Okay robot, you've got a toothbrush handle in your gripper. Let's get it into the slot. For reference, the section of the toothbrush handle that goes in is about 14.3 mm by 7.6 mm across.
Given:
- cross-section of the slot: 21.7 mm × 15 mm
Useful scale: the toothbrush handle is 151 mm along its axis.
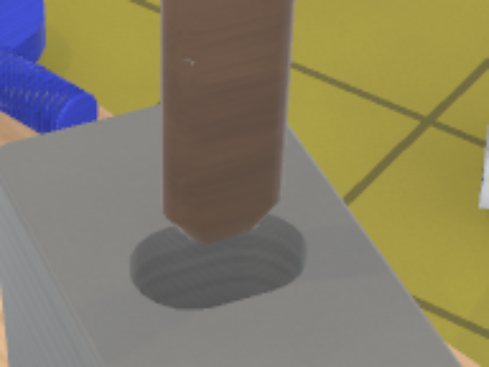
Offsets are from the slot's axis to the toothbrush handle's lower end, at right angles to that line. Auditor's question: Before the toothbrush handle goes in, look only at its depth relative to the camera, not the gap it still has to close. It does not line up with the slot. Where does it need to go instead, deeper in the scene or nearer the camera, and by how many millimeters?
Deeper in the scene, 1.3 mm
